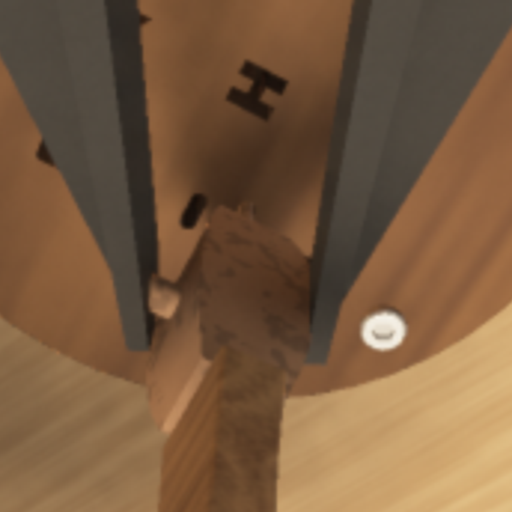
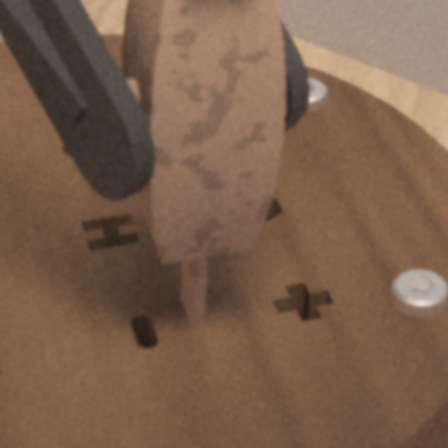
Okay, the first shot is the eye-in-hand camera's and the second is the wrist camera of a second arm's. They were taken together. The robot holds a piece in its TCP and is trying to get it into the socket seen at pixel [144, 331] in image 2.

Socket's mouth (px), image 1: [193, 211]
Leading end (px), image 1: [241, 217]
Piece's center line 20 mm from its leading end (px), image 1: [233, 305]
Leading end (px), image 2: [192, 307]
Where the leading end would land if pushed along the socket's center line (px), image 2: [192, 308]
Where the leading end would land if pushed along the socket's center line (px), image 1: [241, 216]
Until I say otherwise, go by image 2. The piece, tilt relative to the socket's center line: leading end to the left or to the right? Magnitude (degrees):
0°
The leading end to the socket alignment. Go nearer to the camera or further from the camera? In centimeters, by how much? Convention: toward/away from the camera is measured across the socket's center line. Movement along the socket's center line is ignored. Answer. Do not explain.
Nearer, 0.32 cm
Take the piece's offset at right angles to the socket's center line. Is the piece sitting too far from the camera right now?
Yes
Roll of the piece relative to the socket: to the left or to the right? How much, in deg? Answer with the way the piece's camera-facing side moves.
0°
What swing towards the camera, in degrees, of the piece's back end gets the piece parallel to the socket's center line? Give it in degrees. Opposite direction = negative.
0
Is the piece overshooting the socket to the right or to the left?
right
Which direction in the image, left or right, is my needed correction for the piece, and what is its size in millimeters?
Left, 4.5 mm
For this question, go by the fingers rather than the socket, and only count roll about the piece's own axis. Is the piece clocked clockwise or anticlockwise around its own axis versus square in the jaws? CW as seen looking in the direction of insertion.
Clockwise
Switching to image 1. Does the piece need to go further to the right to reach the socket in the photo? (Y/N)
N
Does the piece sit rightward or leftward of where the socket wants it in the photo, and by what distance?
Rightward, 5.5 mm
